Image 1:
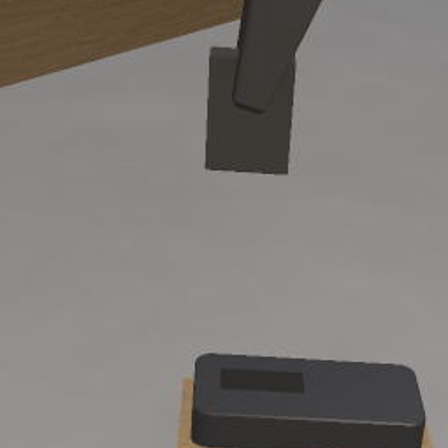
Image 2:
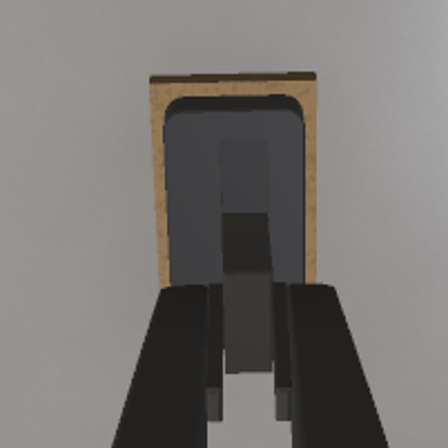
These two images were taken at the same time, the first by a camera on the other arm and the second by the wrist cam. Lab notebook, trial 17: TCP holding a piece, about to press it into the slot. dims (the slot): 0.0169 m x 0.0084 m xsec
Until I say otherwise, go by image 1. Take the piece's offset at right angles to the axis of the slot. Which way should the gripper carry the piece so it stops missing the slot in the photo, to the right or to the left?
It should carry it to the right.
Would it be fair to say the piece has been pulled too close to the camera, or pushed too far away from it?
pulled
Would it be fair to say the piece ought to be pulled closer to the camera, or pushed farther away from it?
pushed
